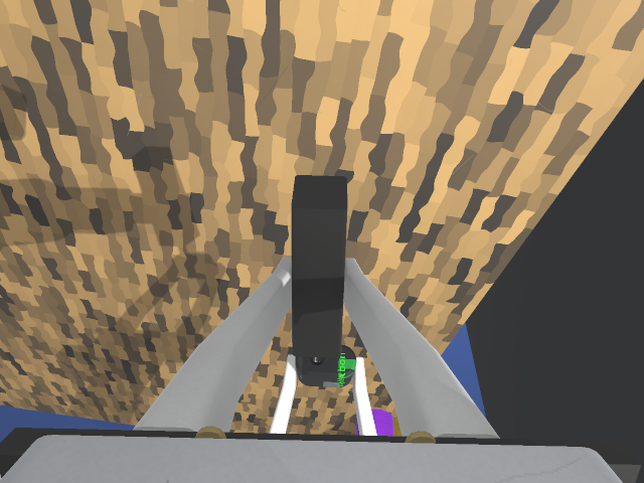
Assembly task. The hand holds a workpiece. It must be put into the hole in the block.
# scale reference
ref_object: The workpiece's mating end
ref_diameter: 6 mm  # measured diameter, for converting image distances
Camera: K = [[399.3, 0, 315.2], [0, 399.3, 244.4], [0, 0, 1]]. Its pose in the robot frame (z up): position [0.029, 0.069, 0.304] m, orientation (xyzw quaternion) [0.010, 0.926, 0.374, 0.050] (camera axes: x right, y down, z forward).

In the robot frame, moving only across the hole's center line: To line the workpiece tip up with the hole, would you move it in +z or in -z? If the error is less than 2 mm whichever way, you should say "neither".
neither
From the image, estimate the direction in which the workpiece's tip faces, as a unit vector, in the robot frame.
[0.06, 1.00, -0.02]
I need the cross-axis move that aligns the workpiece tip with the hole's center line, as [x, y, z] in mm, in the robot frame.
[0.0, 0.0, -0.2]
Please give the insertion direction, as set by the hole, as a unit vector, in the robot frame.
[0.08, 0.96, -0.25]
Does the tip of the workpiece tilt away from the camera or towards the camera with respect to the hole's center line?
Towards
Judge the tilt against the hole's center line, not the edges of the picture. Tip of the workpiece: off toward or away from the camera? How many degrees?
Toward, 14°
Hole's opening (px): x=317, y=357
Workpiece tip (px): x=316, y=357
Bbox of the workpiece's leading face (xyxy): [311, 352, 322, 362]
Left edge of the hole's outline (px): x=310, y=357
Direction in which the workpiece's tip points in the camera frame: [-0.01, 0.71, 0.71]
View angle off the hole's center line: 16°
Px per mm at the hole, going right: 1.9
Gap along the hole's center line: 0.7 mm
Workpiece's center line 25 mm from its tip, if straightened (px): x=317, y=343
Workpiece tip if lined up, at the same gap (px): x=317, y=357
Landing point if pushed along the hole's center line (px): x=316, y=358
